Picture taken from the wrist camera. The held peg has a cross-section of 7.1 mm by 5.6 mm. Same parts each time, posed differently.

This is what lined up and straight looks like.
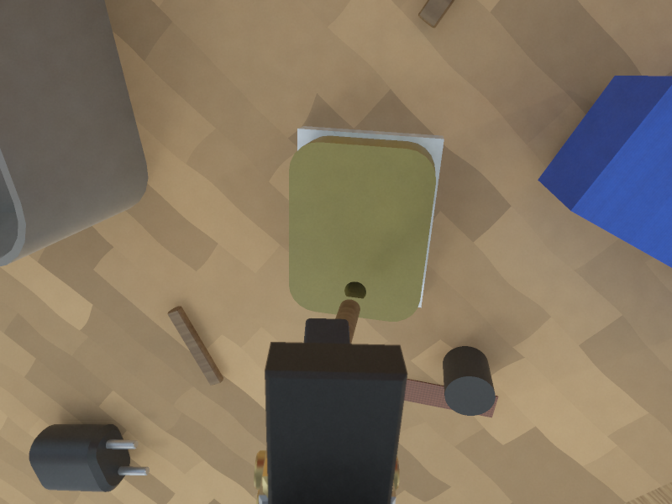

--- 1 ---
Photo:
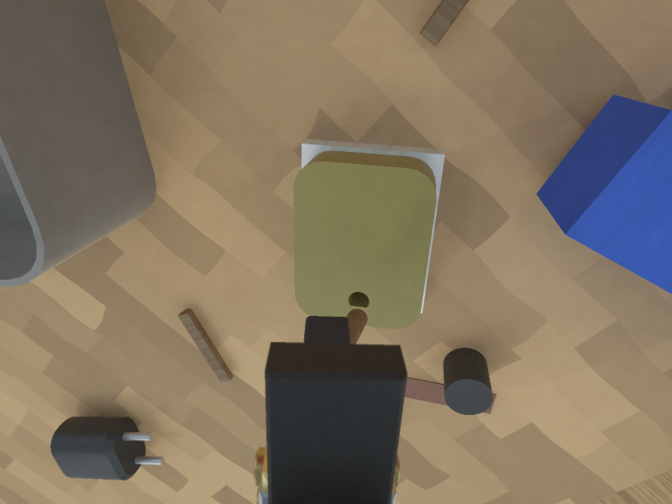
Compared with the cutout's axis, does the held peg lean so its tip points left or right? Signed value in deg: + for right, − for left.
+7

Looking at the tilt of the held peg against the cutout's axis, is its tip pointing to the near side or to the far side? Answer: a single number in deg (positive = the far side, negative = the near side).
+8

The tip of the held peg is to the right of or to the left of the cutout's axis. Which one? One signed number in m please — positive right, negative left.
+0.0012
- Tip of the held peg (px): (357, 317)
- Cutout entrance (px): (358, 301)
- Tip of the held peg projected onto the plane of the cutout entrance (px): (364, 292)
